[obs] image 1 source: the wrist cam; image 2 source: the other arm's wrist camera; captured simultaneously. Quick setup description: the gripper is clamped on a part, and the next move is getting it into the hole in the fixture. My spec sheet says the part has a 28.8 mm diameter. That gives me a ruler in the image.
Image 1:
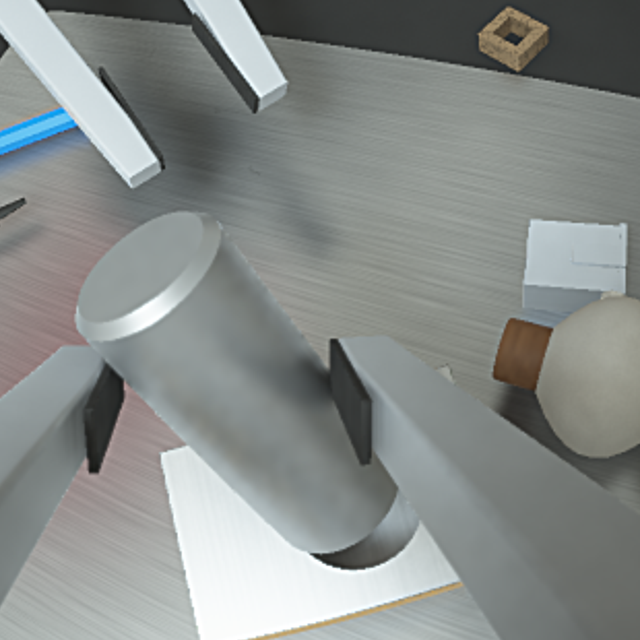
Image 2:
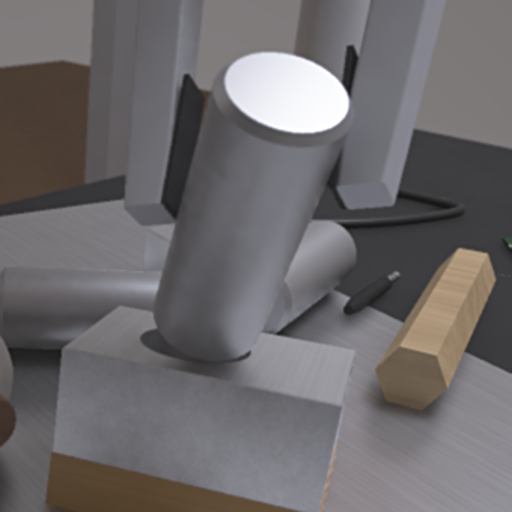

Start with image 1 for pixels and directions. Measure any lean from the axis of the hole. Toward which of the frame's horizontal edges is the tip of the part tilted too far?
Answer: Toward the bottom edge
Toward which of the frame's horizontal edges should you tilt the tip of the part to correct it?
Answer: Toward the top edge
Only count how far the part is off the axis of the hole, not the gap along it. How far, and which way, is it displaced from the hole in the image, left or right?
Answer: 2.3 mm left
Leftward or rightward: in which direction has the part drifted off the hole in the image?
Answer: Leftward
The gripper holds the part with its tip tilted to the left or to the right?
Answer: The tip is tilted to the right.
